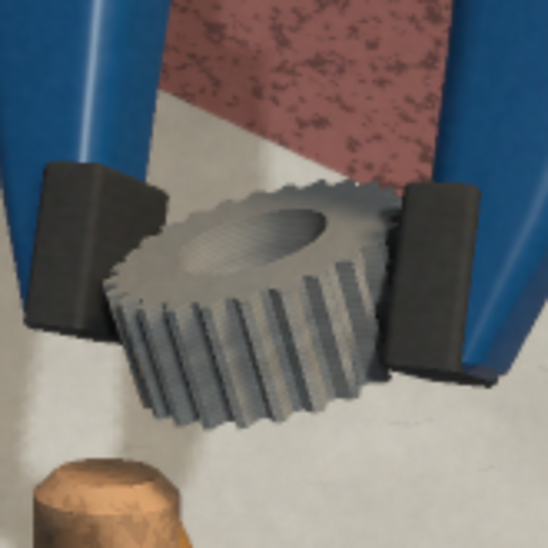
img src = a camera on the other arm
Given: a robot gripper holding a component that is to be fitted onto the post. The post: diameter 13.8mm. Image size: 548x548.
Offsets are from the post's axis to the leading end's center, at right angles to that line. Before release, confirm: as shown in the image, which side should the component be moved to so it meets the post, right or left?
Left
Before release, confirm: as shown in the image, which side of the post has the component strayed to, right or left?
Right
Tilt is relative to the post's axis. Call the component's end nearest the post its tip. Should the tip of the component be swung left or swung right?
It should be swung left.
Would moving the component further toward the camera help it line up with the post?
Yes
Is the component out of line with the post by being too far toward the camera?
No
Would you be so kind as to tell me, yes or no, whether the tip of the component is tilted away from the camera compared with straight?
Yes
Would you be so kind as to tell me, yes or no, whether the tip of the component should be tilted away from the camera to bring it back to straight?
No
